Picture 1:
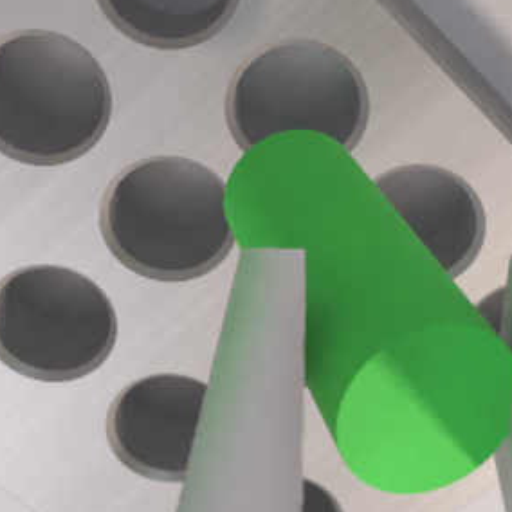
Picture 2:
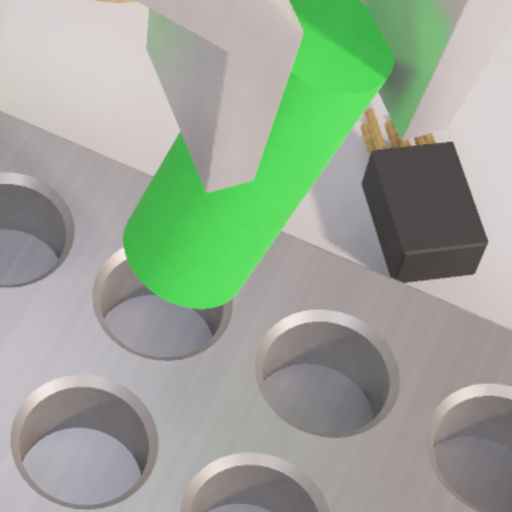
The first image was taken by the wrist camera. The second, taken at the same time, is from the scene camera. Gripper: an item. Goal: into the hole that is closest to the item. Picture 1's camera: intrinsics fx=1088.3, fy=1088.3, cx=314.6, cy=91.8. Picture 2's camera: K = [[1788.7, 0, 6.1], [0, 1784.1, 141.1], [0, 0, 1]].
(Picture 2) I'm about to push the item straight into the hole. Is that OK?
Not yet. Swing the item's back end 15.1° left and 7.4° closer to the camera, pivoting on its leading end. Move the item 1.6 mm left and 3.3 mm farther from the camera. Then guide it straight in.
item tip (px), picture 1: (292, 194)
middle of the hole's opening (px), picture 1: (296, 107)
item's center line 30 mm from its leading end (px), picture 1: (396, 356)
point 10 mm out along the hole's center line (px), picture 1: (295, 139)
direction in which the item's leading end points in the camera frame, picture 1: [-0.29, -0.34, 0.89]
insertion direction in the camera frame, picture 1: [0.00, -0.33, 0.94]
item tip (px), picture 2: (184, 253)
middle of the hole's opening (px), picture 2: (162, 298)
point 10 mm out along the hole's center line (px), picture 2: (169, 254)
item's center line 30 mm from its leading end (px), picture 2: (294, 82)
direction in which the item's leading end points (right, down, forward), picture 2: [-0.29, 0.61, 0.74]
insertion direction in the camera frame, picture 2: [-0.01, 0.58, 0.81]
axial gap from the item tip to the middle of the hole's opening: 16.0 mm
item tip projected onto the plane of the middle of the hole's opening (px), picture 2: (172, 324)
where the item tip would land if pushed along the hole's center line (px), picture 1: (294, 137)
